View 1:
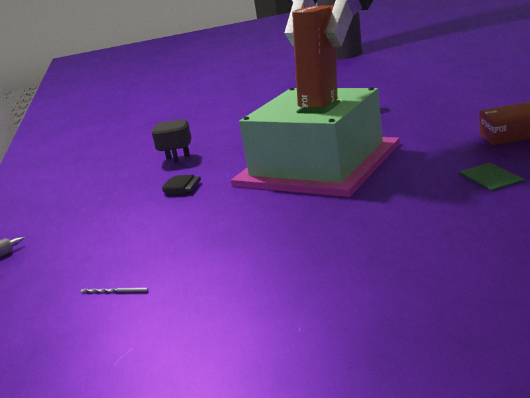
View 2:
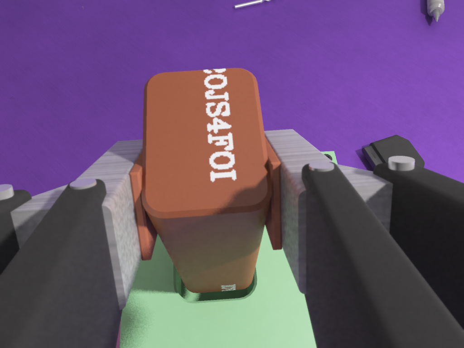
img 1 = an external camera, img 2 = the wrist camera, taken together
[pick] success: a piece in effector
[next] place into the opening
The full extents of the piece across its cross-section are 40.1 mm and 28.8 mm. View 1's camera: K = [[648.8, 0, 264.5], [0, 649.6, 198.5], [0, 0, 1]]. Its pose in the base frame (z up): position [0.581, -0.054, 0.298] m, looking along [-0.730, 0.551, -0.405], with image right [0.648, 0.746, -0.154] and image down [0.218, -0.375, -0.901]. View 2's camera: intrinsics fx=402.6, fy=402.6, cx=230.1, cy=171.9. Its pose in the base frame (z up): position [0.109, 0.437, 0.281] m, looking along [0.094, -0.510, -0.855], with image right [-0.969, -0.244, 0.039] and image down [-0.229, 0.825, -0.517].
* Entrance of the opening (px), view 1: (319, 106)
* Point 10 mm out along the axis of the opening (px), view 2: (213, 239)
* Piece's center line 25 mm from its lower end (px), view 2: (214, 225)
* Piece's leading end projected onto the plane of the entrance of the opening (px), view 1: (318, 106)
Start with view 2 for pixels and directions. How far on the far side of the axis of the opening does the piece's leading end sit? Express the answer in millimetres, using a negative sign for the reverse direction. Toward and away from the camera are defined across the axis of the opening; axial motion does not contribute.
0
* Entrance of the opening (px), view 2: (213, 247)
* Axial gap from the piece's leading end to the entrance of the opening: 3 mm
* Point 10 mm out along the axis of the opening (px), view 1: (318, 96)
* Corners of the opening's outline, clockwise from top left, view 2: (174, 204), (245, 200), (256, 296), (176, 302)
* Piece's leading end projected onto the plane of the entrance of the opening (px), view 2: (216, 247)
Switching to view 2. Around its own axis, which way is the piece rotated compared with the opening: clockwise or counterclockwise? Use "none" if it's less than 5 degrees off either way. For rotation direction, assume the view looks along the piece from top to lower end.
none
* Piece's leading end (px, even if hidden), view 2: (216, 244)
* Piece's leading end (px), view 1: (317, 102)
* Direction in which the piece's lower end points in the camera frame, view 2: [0.00, 0.45, 0.89]
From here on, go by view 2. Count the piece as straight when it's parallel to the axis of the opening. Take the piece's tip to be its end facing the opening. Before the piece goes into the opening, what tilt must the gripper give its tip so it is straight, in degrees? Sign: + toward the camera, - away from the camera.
+4.5°
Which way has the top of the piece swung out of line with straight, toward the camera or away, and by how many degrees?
Toward the camera, 4.5°
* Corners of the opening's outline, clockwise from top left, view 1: (294, 113), (314, 98), (343, 99), (325, 113)
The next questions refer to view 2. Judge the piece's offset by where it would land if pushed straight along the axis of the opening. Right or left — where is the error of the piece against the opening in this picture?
Right
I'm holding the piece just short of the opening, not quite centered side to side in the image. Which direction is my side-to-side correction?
Leftward.
